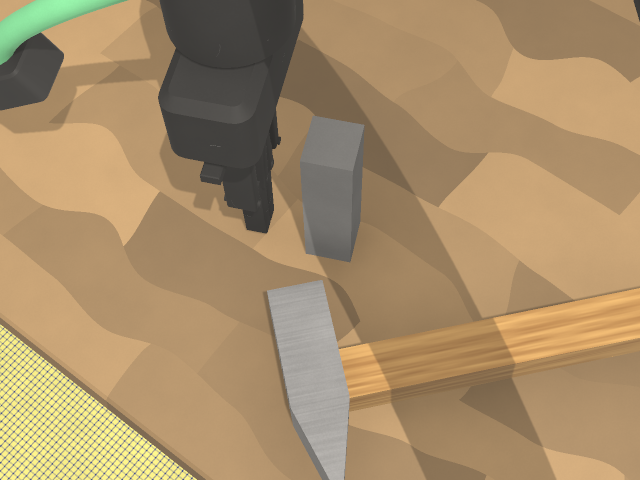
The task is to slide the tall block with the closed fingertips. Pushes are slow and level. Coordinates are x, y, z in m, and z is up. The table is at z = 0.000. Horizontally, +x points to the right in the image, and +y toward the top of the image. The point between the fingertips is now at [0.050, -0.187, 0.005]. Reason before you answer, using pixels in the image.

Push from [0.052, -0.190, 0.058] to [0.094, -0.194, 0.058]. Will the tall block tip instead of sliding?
Center of mass: [332, 194]
Path: [256, 175] to [335, 182]
The push is 0.058 m up, and the edge of the base is 0.013 m past the center of mass.
Tipping takes table friction over about 0.2, and most tables have more.
Answer: Yes
